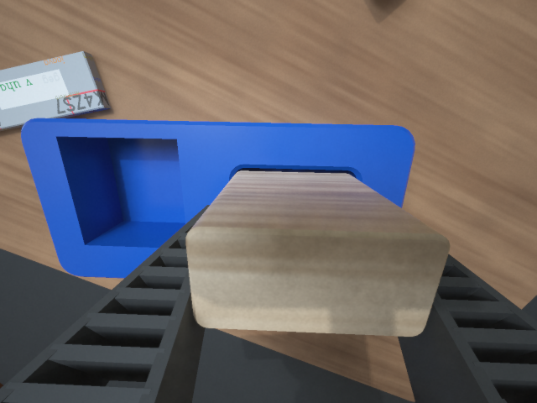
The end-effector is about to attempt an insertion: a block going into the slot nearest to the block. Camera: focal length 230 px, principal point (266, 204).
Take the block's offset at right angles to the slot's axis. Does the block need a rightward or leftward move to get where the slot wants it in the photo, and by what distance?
Rightward, 1 mm

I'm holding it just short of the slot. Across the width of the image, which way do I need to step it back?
To the right.

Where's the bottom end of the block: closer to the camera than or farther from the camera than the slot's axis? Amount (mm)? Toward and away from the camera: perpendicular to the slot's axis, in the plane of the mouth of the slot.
closer, 1 mm

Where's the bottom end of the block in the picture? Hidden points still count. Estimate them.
(291, 199)

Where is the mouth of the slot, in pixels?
(293, 201)

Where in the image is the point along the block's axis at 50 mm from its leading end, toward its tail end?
(304, 255)

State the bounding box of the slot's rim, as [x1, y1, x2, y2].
[232, 168, 359, 232]

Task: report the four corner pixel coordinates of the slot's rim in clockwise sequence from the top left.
(232, 168), (359, 171), (350, 232), (234, 228)

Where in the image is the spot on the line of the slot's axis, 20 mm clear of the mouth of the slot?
(297, 216)

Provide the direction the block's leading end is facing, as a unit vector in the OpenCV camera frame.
[0.03, -0.33, 0.94]

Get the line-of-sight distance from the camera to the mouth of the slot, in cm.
11.4 cm

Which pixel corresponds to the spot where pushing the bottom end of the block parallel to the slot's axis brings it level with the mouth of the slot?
(291, 199)

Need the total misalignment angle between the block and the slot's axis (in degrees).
0.2 degrees

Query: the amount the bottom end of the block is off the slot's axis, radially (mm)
2 mm
